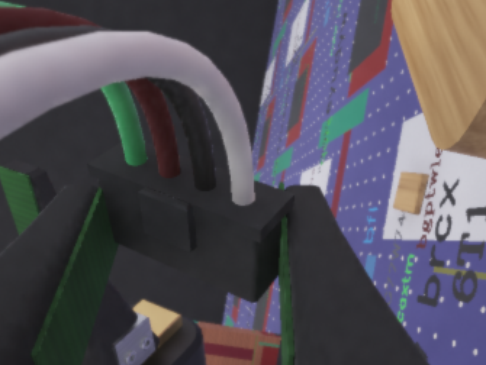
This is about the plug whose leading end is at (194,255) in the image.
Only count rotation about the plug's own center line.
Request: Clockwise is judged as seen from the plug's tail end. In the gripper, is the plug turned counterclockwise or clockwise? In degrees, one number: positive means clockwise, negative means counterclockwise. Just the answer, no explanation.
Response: +31
